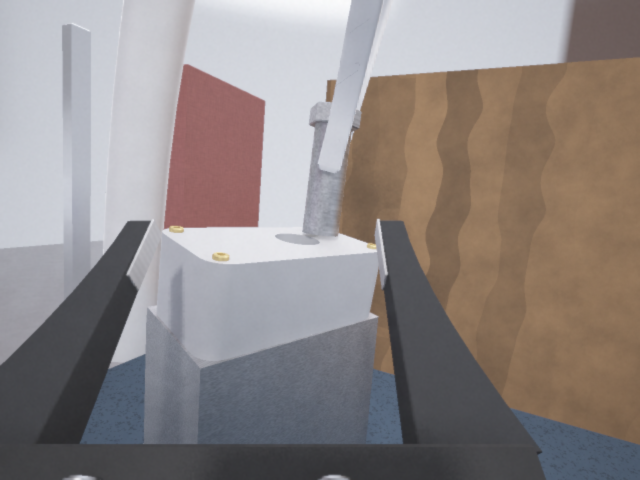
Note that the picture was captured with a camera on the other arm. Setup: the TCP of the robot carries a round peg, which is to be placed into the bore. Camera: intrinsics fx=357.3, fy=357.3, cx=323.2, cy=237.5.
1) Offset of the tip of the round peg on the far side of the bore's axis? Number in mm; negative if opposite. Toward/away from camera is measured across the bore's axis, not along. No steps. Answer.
12.4
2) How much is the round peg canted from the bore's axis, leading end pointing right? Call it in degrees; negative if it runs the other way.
1.9
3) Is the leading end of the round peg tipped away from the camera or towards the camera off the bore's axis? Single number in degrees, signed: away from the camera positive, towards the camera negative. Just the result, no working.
-7.0
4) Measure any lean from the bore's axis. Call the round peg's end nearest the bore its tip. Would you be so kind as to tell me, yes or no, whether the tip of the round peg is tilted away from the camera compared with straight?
No
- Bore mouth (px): (297, 239)
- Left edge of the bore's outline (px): (274, 235)
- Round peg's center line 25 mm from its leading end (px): (326, 179)
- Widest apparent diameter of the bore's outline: 45 px
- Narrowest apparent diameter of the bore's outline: 10 px
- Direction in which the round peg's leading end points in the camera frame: [-0.12, 0.99, 0.08]
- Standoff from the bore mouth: 1.2 mm
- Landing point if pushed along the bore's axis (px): (319, 236)
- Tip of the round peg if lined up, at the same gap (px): (297, 236)
